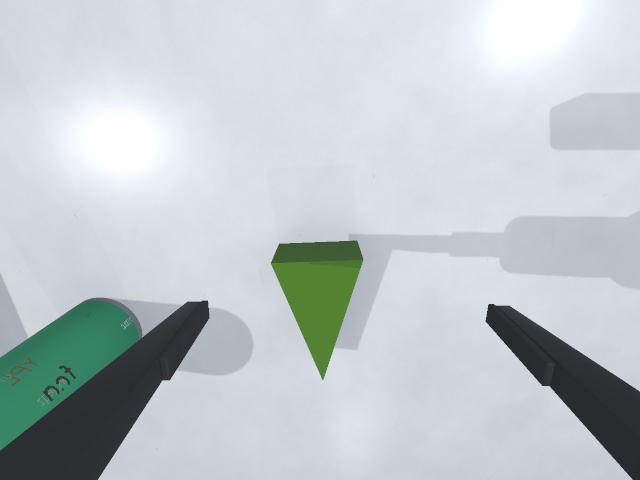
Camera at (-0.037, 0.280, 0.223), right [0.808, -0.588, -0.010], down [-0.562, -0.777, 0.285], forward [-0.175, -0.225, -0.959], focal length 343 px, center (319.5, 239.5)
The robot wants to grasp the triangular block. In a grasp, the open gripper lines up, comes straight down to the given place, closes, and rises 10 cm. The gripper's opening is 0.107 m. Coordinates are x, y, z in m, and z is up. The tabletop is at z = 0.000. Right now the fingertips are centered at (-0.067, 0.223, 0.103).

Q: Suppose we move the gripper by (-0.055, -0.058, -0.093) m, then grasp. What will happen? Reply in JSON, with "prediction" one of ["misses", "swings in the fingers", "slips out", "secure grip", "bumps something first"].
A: {"prediction": "secure grip"}
